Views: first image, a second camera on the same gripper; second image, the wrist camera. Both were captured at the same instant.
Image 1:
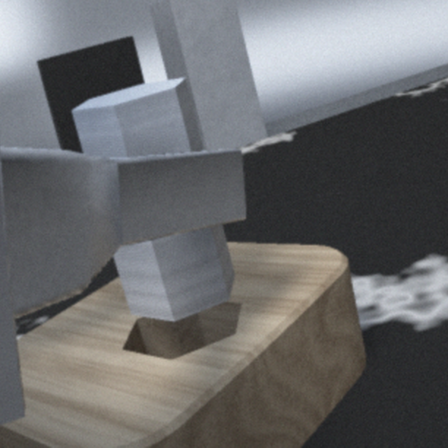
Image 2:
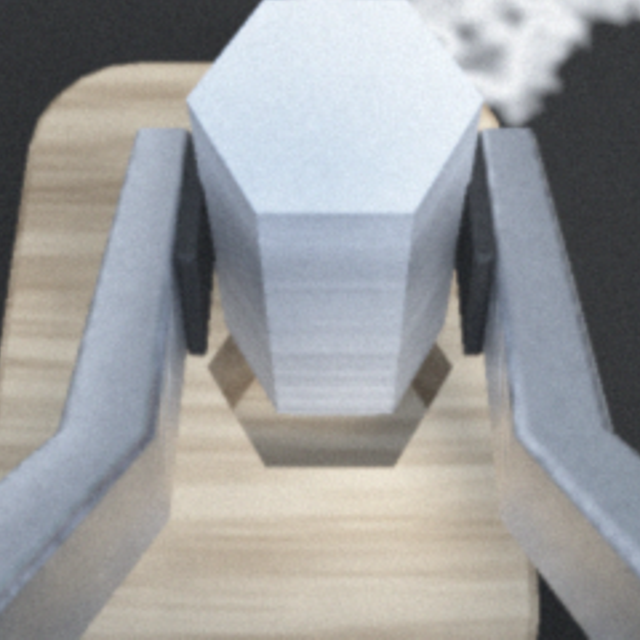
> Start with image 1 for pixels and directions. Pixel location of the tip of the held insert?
(184, 294)
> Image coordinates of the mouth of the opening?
(183, 326)
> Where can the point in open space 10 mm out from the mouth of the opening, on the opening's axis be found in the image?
(169, 278)
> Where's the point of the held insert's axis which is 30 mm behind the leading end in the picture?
(141, 137)
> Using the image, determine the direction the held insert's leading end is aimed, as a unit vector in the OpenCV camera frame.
[0.24, 0.96, 0.14]
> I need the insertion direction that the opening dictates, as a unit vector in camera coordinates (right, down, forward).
[0.24, 0.96, 0.14]
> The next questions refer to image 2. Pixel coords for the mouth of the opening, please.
(329, 368)
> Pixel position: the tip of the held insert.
(334, 325)
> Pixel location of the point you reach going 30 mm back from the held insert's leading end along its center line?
(334, 158)
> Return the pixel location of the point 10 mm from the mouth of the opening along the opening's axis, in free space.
(329, 326)
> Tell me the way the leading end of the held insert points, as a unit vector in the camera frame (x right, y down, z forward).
[0.00, 0.63, 0.78]
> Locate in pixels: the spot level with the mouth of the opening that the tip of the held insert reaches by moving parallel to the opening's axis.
(334, 349)
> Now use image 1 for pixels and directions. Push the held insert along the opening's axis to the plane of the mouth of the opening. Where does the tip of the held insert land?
(191, 321)
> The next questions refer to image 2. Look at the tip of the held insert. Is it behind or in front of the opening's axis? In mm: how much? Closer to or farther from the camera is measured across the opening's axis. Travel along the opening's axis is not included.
Behind, 2.0 mm
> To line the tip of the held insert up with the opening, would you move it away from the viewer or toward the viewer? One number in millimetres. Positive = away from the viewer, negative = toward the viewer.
-2.0
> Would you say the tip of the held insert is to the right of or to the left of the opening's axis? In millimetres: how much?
Right, 0.5 mm
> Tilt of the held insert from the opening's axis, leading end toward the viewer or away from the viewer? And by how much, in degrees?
0.0 degrees
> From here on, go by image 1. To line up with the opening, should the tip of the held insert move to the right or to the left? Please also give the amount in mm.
Left, 1.8 mm
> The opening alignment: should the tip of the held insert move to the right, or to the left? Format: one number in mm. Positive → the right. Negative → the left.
-1.8
